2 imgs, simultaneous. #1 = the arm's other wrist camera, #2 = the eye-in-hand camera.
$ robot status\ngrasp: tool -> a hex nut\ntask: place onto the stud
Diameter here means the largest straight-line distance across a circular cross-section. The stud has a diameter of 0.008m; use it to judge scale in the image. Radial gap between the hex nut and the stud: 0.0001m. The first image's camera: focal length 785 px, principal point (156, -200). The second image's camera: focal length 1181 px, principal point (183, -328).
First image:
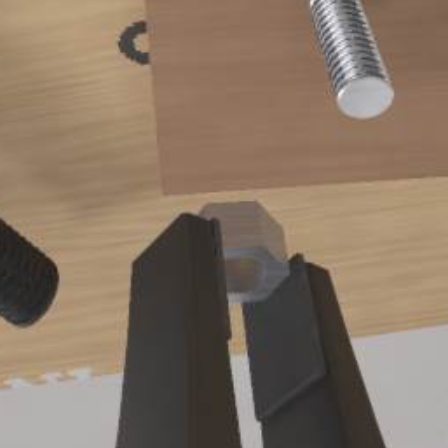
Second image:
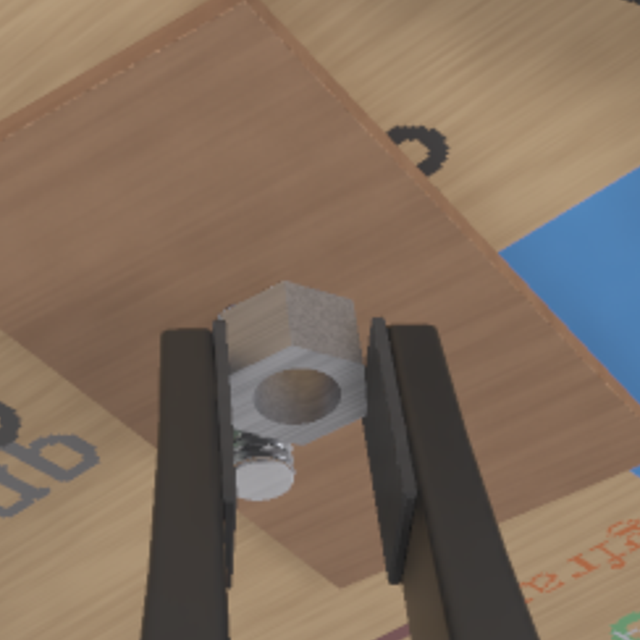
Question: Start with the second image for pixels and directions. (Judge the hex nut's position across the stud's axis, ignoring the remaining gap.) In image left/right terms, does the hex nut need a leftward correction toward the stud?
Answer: Yes
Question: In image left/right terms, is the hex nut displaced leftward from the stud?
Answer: No
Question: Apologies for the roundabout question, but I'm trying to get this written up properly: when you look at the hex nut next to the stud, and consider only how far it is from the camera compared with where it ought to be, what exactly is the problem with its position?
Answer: It's too close to the camera
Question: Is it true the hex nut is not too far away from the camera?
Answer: Yes
